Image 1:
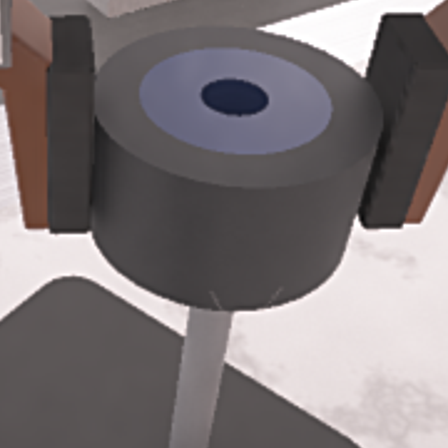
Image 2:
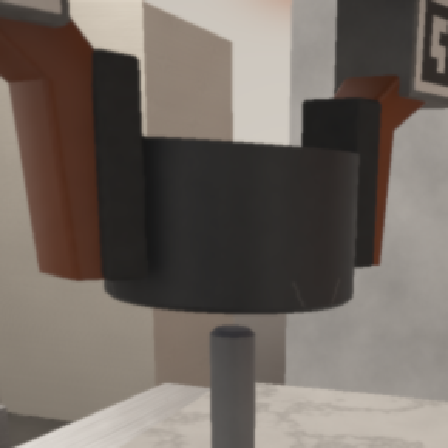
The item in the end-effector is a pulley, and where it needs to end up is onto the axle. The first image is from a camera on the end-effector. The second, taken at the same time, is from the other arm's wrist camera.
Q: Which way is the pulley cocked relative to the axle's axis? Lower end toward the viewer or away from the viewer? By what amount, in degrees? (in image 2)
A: 0°
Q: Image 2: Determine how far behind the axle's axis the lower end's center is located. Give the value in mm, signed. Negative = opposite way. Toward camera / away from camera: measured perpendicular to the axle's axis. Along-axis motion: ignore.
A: -5
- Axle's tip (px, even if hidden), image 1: (224, 234)
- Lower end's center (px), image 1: (214, 221)
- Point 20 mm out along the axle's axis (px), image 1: (242, 128)
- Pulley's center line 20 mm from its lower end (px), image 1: (232, 106)
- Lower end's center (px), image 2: (232, 295)
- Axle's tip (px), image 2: (232, 328)
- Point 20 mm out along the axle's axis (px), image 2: (232, 200)
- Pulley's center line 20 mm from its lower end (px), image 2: (232, 158)
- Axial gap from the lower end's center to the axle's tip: 6 mm
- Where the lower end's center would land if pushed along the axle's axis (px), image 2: (232, 333)
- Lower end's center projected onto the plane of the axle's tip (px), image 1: (210, 251)
